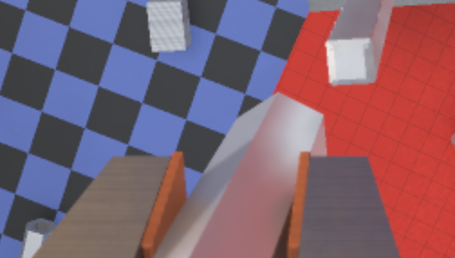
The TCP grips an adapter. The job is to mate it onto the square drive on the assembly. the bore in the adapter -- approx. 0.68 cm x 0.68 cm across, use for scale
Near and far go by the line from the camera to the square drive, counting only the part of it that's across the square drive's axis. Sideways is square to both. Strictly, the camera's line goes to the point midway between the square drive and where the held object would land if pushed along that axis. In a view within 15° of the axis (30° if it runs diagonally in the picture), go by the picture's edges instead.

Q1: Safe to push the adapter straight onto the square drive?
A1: Not yet. Shift the adapter 4.7 mm right and 13.2 mm towards the camera. Then slide it straight on.

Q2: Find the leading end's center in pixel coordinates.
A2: (282, 140)

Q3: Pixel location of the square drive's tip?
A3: (349, 64)

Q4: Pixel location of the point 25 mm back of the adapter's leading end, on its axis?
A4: (240, 233)

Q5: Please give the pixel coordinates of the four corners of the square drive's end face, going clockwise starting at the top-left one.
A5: (329, 47), (367, 44), (370, 82), (332, 84)

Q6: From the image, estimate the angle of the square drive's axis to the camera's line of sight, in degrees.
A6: 19°

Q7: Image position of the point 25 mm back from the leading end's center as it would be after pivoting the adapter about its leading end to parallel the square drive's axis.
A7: (240, 233)

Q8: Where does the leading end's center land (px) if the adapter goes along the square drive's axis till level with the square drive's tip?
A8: (283, 137)
